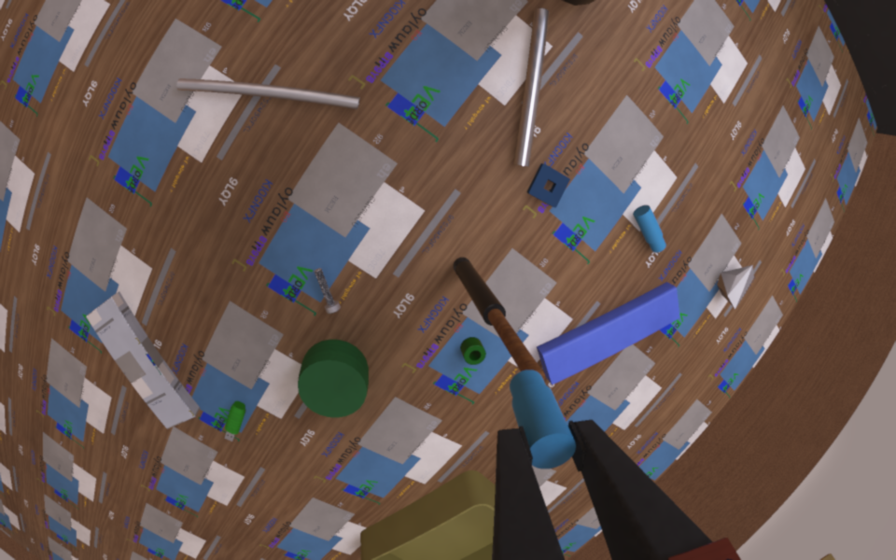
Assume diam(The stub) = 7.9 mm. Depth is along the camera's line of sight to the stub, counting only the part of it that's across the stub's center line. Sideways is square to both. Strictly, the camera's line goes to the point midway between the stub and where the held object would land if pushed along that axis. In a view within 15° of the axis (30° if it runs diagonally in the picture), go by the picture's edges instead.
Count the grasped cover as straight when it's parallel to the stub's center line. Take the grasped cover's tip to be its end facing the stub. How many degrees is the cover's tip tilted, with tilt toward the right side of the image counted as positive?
6°
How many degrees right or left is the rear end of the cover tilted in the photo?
6° left.
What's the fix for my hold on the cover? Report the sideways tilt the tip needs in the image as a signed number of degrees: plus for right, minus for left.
-6°
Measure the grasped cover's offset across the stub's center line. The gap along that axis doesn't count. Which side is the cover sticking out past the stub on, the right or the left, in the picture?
left
